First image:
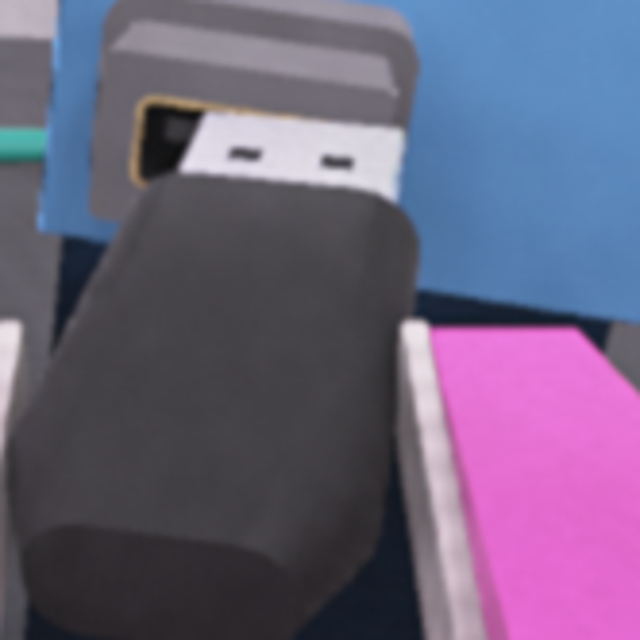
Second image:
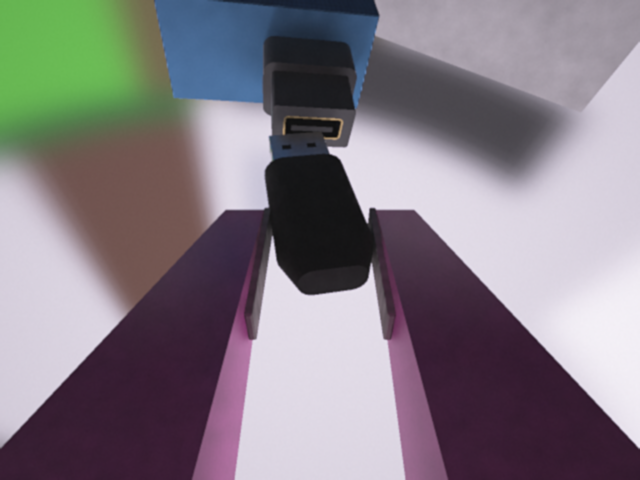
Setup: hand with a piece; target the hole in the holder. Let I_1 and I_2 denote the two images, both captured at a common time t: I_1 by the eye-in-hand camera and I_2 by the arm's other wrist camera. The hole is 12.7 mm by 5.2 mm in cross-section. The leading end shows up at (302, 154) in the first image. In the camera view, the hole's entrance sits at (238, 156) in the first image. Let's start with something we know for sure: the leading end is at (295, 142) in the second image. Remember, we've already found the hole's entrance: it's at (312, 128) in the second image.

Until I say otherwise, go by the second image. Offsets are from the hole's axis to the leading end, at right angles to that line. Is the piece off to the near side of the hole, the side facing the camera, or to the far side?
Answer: far
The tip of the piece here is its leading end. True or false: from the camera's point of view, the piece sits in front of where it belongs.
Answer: False
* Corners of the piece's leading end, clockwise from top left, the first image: (206, 110), (404, 128), (397, 197), (205, 178)
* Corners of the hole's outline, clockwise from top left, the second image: (285, 117), (341, 120), (337, 138), (284, 135)
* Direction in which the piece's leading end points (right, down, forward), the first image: [0.18, -0.57, 0.80]
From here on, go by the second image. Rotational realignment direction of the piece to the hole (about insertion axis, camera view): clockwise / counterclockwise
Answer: clockwise
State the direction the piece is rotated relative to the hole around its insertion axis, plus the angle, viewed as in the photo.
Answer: counterclockwise, 5°
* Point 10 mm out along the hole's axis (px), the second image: (316, 158)
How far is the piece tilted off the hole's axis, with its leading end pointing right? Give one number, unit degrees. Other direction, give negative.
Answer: -6
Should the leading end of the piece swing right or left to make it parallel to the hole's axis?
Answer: Right
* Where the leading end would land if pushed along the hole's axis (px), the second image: (294, 132)
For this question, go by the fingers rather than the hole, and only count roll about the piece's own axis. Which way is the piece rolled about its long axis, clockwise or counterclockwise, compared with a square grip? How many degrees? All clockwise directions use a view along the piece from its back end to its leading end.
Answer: Clockwise, 1°
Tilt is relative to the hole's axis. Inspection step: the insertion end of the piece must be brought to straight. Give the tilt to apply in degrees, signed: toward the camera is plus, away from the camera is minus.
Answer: 11°
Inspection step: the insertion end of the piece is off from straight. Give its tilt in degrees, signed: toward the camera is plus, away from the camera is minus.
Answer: -11°
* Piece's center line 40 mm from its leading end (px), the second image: (332, 274)
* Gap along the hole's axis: 3.3 mm
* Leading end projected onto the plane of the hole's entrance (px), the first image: (304, 142)
